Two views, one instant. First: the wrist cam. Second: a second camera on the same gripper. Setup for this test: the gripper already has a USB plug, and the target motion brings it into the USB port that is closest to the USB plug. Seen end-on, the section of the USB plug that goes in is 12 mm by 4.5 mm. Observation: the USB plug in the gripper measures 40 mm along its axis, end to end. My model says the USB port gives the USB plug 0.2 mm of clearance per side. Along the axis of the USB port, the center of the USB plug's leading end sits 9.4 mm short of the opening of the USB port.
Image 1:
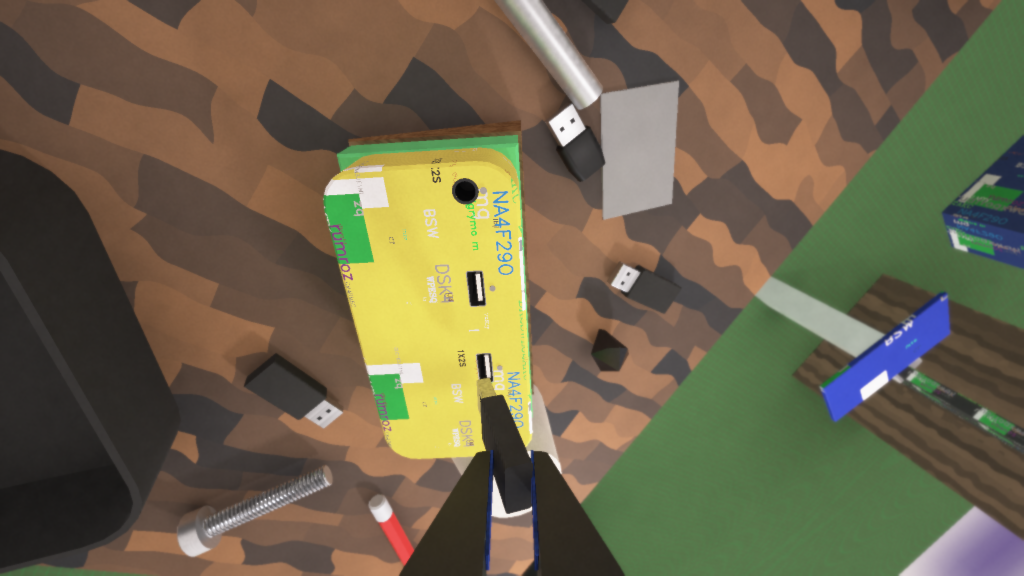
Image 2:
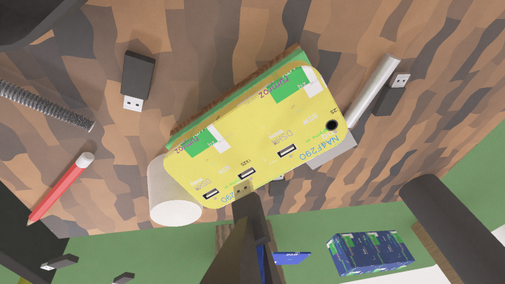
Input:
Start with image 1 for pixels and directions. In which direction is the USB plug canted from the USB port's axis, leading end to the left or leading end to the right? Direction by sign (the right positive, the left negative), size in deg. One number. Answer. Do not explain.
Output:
-16
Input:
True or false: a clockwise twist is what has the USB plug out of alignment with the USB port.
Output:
True
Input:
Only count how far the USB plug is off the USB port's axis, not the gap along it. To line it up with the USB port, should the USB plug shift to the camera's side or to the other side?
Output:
the camera's side
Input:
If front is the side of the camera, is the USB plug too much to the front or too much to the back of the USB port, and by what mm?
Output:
Too much to the back, 3.0 mm.
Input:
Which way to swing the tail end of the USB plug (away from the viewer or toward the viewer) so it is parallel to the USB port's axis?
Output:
away
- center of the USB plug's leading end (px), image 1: (483, 392)
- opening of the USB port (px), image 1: (485, 368)
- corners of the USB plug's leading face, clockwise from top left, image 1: (476, 379), (489, 377), (490, 405), (477, 408)
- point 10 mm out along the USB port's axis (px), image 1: (483, 387)
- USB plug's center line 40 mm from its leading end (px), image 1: (518, 487)
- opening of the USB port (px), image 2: (246, 173)
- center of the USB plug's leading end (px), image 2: (242, 184)
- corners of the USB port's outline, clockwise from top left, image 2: (237, 175), (252, 166), (256, 171), (241, 180)
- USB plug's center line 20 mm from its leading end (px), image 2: (247, 210)
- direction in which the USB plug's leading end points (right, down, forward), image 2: [-0.19, -0.64, 0.74]
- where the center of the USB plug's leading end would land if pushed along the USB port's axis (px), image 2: (242, 175)
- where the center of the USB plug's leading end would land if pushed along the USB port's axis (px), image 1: (485, 375)
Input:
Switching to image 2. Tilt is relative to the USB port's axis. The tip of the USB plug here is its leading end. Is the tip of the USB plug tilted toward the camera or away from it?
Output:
toward
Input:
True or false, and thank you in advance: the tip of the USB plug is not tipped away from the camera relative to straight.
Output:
True
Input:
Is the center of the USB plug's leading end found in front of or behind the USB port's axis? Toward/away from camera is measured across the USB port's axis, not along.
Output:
behind
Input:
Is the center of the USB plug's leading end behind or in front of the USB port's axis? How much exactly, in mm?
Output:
behind, 1.6 mm
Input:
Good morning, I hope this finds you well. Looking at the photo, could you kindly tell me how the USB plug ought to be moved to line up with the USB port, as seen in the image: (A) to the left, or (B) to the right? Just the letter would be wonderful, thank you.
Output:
B
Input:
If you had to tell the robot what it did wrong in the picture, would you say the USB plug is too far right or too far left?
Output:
I'd say it's too far left.
